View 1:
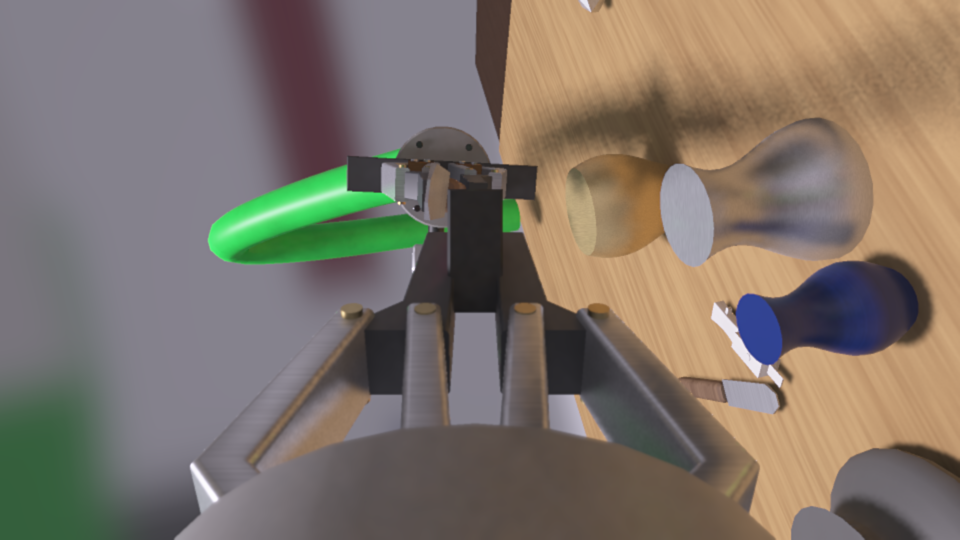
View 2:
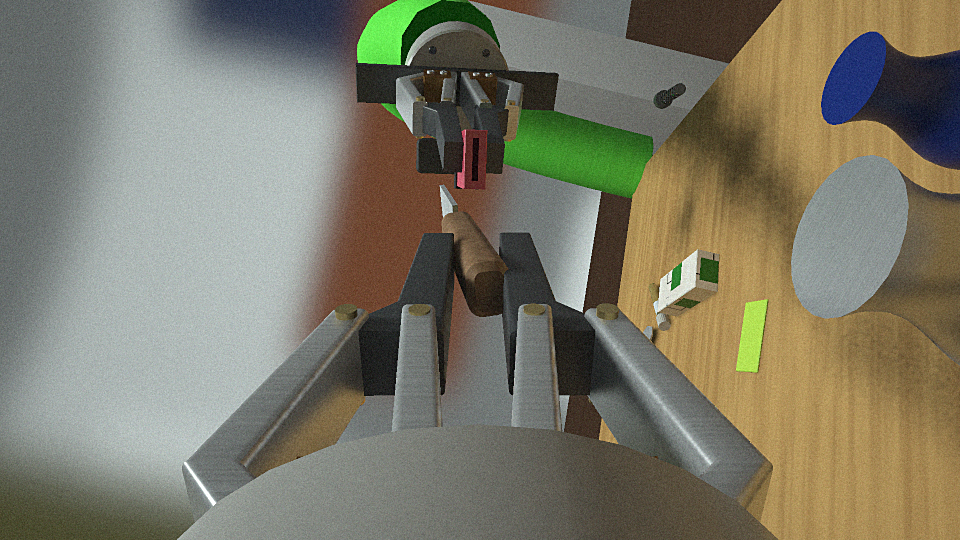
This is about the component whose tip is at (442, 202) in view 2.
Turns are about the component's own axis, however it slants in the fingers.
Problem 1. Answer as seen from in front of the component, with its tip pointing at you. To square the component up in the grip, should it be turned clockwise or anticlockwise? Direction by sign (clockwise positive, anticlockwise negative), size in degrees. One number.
-5.0
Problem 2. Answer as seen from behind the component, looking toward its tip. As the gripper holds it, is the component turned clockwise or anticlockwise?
anticlockwise
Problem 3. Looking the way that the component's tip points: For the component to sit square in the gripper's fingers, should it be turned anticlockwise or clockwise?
clockwise
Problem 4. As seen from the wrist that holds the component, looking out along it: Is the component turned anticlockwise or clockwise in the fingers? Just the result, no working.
anticlockwise
